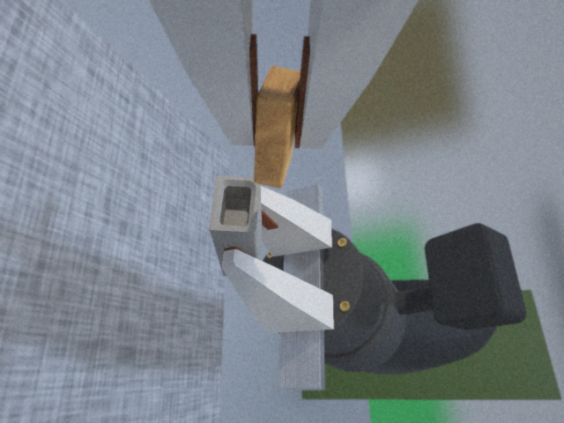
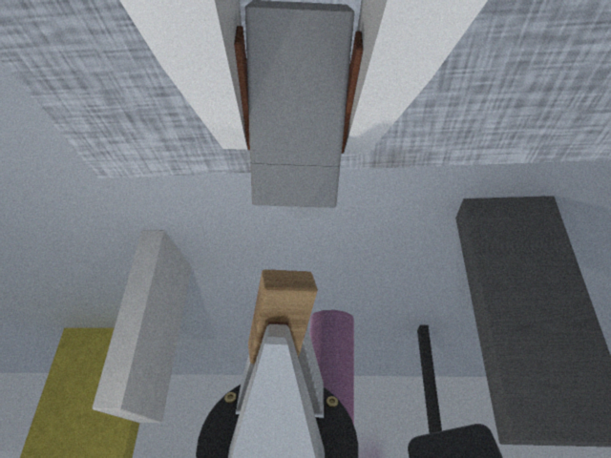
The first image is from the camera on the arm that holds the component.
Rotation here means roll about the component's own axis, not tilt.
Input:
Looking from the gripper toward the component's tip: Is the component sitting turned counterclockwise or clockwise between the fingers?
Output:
Clockwise
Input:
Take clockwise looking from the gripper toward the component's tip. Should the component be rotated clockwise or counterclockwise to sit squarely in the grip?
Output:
Counterclockwise
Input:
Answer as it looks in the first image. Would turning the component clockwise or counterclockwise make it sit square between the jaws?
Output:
Counterclockwise
